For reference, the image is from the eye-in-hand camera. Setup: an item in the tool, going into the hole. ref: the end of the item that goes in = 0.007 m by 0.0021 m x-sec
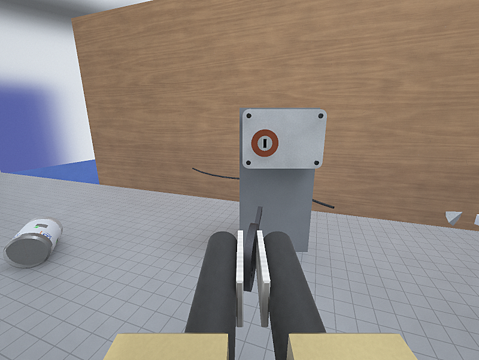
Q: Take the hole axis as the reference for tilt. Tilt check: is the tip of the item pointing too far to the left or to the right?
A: right
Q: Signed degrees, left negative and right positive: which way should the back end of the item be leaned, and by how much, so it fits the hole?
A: +11°
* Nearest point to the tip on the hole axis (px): [279, 155]
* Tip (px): [260, 208]
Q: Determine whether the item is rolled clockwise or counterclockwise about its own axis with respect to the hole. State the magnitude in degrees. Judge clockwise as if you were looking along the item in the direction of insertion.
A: Can't tell exactly from this view: somewhere between 11 degrees clockwise and 19 degrees counterclockwise. A closer look or another angle would help.
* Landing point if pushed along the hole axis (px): [253, 176]
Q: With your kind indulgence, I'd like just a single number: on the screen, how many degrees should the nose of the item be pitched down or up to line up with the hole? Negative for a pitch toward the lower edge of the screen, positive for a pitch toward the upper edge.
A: -17°
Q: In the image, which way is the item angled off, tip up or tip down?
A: Tip up
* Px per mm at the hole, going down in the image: 1.1
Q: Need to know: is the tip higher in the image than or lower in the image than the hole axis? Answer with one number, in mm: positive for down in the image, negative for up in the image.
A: +30.1
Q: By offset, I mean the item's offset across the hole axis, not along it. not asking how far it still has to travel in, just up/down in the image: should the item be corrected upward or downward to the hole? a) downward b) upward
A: b
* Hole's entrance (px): [264, 143]
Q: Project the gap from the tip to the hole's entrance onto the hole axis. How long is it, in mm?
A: Can't tell exactly when looking along the axis: roughly 67 to 88 mm. A side view would help.
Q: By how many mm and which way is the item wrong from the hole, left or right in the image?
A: 9.6 mm left
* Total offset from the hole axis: 31.6 mm
